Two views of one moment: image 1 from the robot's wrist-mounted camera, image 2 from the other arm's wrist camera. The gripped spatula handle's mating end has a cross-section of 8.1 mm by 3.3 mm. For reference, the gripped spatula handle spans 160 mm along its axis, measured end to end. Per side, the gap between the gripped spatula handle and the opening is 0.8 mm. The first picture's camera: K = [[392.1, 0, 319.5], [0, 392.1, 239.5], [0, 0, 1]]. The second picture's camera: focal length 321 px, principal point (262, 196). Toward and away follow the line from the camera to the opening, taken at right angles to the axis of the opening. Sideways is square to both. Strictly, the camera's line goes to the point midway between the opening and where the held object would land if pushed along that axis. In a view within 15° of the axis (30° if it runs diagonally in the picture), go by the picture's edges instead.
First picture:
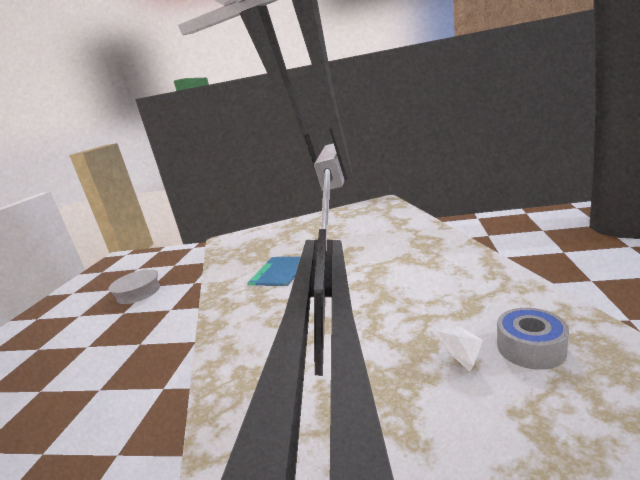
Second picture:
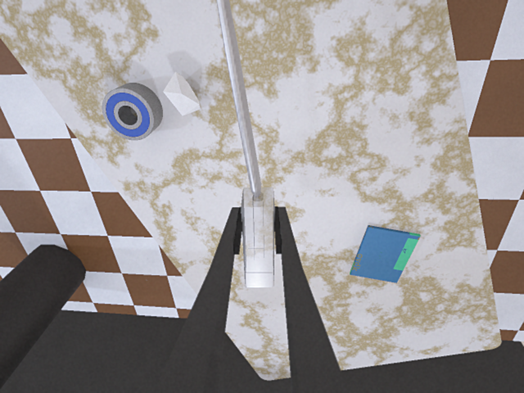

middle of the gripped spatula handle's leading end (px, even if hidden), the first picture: (327, 173)
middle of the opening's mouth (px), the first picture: (328, 175)
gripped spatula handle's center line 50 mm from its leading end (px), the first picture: (326, 200)
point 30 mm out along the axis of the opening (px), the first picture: (320, 191)
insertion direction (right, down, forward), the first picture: [0.16, -0.46, 0.87]
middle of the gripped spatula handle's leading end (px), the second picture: (257, 195)
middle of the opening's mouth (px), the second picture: (258, 196)
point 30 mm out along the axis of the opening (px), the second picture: (256, 132)
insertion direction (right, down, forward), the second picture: [0.01, 0.89, 0.46]
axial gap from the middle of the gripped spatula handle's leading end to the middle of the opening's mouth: 1.5 mm
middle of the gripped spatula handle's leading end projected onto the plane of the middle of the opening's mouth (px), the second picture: (257, 198)
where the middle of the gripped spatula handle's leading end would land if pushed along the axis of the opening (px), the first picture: (327, 172)

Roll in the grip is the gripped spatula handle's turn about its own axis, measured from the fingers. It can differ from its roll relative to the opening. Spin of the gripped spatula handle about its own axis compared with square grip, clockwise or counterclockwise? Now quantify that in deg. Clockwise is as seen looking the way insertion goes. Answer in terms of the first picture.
0 deg

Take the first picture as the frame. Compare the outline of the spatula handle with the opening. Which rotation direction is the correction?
Counterclockwise

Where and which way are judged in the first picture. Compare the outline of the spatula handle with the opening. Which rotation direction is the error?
Clockwise

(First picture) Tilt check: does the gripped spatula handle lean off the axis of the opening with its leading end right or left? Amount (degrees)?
left, 6 deg

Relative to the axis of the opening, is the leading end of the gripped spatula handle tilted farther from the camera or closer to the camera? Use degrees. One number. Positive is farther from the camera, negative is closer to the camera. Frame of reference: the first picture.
5

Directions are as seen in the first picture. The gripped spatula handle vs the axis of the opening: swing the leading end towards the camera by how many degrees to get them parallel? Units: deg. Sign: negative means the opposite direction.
5
